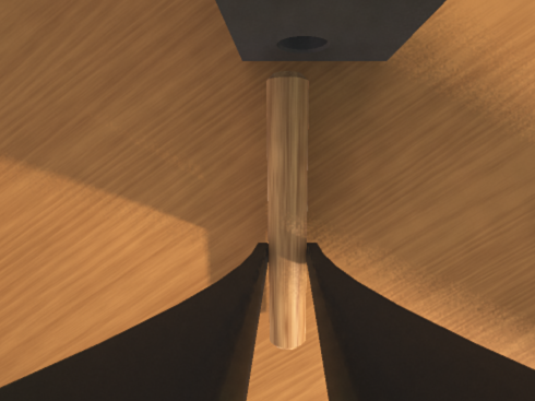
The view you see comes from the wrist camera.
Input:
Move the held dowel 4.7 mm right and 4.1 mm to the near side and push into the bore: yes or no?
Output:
Yes. It's already straight, so go ahead.

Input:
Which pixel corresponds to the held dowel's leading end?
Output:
[287, 74]

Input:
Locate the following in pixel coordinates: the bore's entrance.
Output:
[303, 45]

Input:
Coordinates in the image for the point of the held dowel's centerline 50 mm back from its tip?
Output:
[287, 231]

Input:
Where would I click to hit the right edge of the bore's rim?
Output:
[326, 45]

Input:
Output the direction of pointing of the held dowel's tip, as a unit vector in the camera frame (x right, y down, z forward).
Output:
[0.00, -0.97, -0.24]

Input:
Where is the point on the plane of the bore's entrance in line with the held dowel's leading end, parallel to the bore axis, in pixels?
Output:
[287, 49]
